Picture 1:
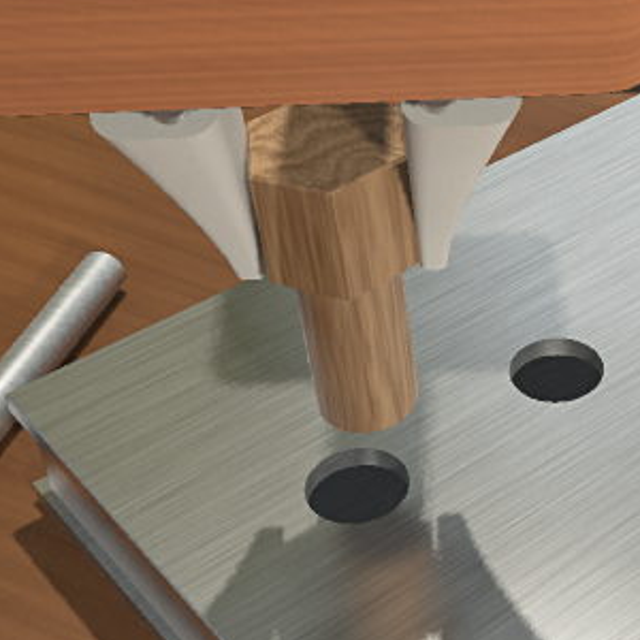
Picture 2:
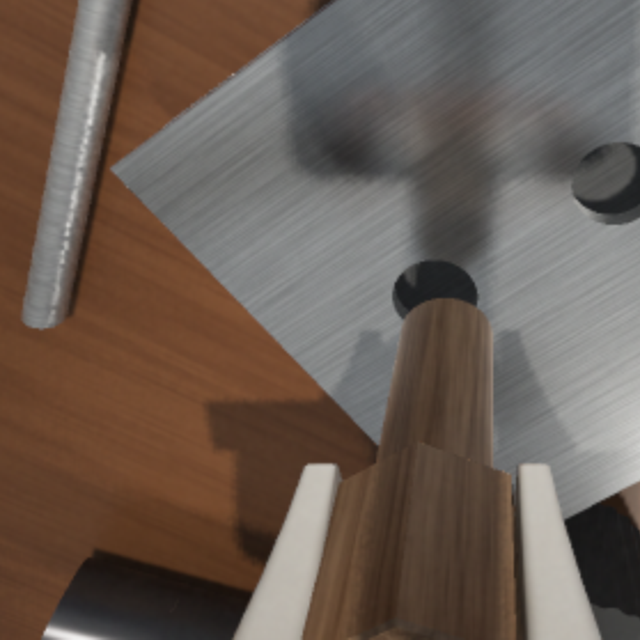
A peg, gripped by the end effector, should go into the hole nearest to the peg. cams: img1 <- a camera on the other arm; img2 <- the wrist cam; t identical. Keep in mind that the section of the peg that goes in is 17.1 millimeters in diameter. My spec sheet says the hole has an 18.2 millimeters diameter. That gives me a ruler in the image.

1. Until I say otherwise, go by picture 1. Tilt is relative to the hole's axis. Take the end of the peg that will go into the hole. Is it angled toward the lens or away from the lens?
Away from the lens

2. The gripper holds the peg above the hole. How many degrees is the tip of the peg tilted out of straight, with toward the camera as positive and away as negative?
-3°

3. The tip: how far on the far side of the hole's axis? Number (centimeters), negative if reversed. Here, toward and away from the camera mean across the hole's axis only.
0.36
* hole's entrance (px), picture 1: [357, 485]
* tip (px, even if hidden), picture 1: [368, 400]
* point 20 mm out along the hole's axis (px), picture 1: [346, 403]
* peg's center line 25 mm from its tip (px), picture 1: [351, 295]
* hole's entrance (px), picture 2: [435, 297]
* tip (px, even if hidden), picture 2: [447, 331]
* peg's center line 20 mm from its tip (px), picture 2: [439, 418]
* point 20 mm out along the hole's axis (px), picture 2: [428, 362]
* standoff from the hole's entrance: 1.65 cm
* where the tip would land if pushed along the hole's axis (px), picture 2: [450, 281]
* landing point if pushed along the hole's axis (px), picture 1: [376, 467]

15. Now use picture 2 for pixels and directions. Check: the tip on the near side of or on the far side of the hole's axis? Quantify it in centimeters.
0.43 cm to the near side

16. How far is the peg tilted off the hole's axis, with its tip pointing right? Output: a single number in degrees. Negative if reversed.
1
